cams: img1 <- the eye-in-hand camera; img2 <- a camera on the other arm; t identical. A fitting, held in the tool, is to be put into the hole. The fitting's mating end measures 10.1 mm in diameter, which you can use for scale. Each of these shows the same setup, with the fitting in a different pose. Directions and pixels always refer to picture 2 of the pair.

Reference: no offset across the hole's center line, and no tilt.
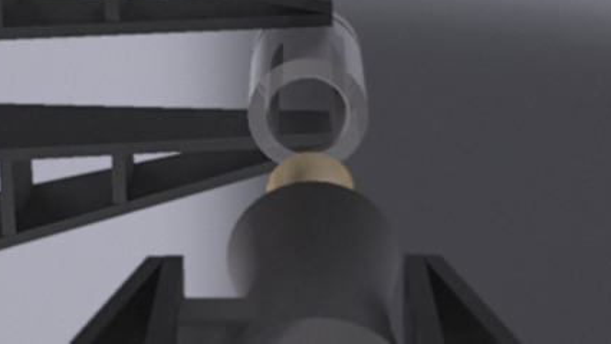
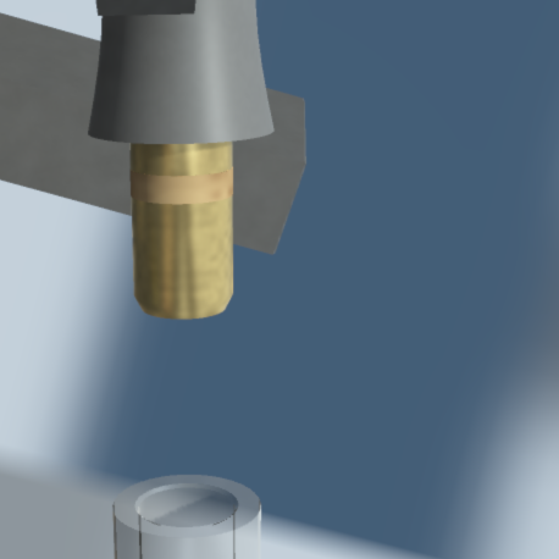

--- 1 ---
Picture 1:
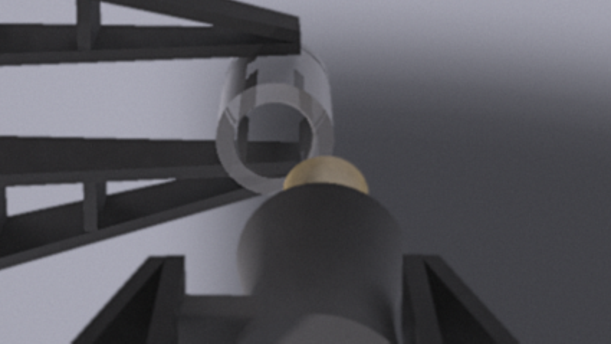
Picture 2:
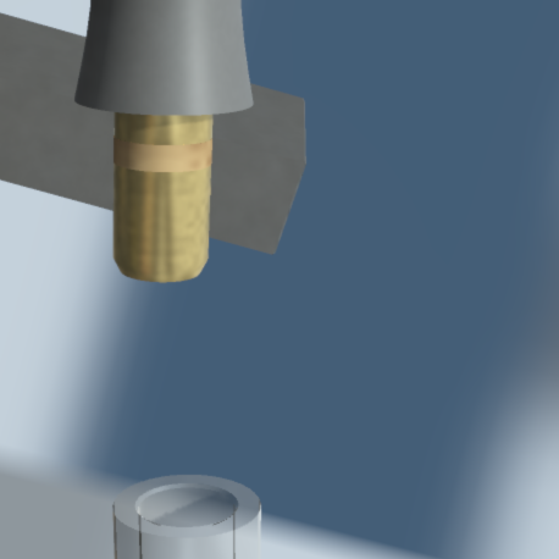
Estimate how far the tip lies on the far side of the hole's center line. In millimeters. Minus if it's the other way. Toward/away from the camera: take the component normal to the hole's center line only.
6
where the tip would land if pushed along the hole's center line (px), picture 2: [164, 481]
